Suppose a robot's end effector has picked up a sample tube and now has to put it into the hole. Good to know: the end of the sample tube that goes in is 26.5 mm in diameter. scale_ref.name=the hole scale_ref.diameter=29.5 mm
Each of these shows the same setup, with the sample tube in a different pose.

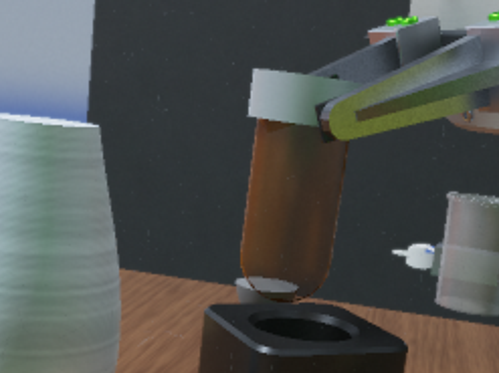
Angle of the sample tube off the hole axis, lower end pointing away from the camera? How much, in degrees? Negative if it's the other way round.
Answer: 0
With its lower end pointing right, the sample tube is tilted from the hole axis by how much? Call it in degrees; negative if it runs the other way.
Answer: -1
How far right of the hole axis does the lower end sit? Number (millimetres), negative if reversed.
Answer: -7.8
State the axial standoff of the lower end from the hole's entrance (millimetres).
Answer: 6.8 mm

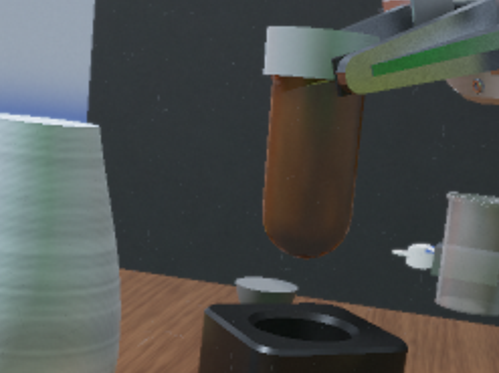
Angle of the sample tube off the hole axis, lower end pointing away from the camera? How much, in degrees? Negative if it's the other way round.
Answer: +1
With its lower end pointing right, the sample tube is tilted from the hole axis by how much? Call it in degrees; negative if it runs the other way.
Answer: +2
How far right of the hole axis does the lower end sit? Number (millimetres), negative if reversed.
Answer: -2.7
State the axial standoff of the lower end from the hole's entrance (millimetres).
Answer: 19.5 mm

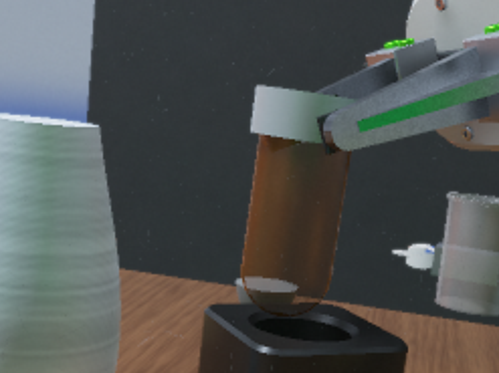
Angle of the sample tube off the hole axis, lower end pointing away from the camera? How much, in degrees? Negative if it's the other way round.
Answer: -1
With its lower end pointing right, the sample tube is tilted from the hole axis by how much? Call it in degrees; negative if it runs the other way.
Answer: -1
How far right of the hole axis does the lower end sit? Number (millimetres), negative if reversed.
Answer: -7.3
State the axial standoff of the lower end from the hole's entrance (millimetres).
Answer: 2.4 mm

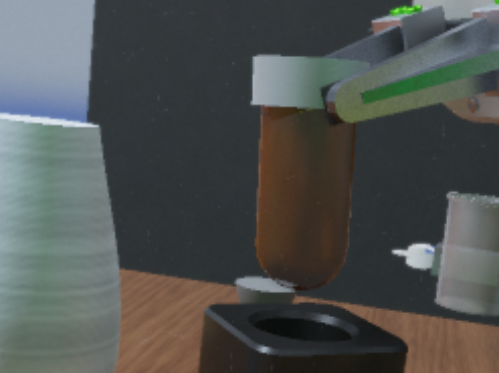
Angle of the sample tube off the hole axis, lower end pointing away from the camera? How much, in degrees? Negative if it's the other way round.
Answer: +1
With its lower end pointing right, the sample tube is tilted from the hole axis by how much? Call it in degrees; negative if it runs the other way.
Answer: +4
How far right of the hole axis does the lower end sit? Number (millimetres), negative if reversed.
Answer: -2.6
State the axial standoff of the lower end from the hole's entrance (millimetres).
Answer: 11.5 mm
